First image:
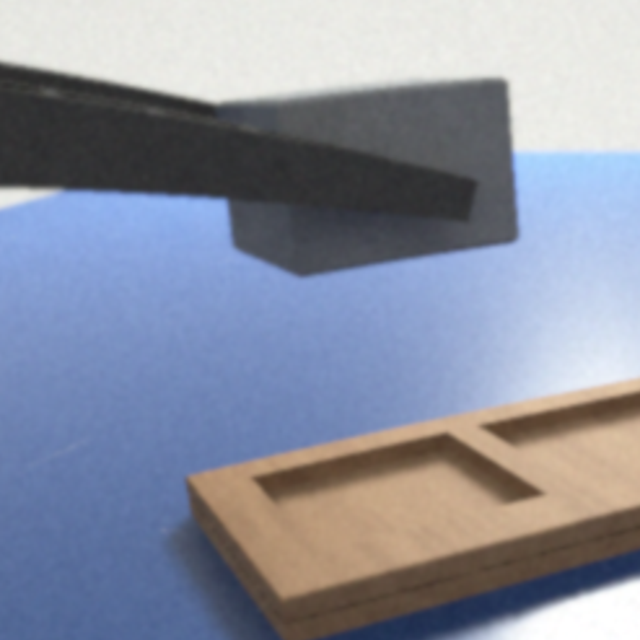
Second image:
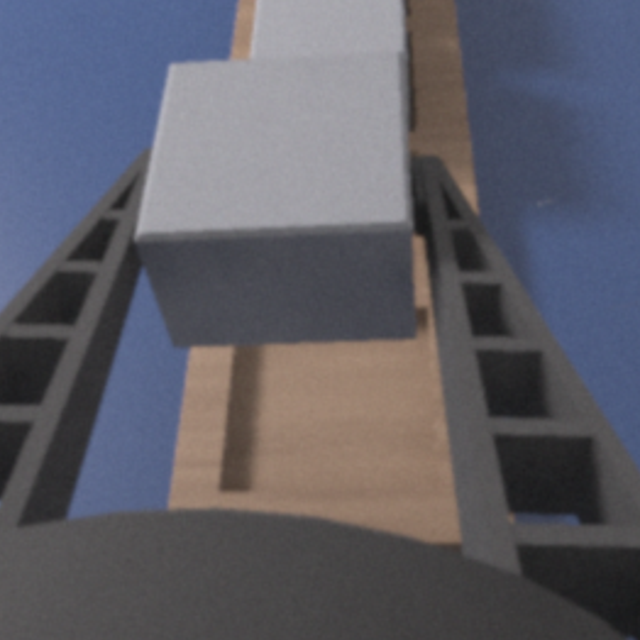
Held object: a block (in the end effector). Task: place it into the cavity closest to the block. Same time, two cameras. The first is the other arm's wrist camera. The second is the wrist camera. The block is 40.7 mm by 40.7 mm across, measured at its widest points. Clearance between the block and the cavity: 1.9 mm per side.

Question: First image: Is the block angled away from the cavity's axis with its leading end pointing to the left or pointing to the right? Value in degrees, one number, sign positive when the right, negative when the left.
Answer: 0
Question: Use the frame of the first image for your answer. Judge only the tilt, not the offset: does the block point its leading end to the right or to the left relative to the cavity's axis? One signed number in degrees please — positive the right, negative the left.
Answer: 0
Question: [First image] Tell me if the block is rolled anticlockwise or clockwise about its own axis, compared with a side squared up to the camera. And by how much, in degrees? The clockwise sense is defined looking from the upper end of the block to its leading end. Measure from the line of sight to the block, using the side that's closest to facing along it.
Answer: anticlockwise, 20 deg
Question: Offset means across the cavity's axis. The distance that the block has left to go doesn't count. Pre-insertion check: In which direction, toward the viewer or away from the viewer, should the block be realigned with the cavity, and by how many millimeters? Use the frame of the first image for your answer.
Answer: Toward the viewer, 1.8 mm
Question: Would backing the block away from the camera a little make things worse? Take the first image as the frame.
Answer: Yes
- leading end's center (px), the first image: (368, 245)
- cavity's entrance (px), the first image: (391, 484)
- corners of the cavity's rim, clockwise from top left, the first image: (249, 477), (447, 431), (548, 494), (320, 552)
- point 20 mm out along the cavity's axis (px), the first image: (380, 386)
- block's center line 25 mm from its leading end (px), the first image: (355, 111)
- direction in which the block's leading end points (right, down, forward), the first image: [0.08, 0.89, 0.45]
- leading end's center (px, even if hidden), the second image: (299, 253)
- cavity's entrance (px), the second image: (330, 393)
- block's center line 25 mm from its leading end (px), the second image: (282, 154)
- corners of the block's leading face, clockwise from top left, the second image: (205, 180), (403, 171), (411, 338), (180, 346)
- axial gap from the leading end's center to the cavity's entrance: 46.5 mm
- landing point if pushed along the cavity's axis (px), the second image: (323, 389)
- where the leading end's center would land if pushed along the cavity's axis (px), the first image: (392, 481)
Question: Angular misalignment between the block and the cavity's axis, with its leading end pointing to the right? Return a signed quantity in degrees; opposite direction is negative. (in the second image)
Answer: 0
